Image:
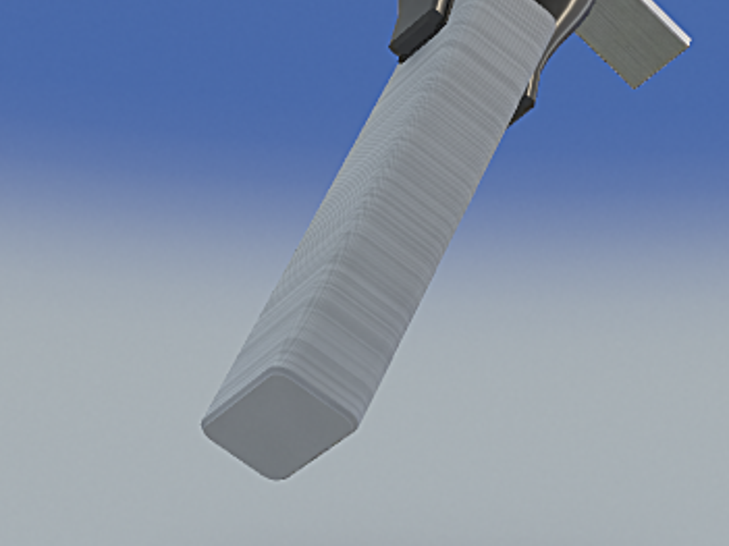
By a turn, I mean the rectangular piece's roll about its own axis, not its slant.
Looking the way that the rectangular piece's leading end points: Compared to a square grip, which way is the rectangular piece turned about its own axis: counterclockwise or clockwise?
clockwise

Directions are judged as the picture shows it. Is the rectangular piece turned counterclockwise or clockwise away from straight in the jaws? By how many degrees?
counterclockwise, 7°

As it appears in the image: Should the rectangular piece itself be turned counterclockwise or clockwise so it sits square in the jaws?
clockwise
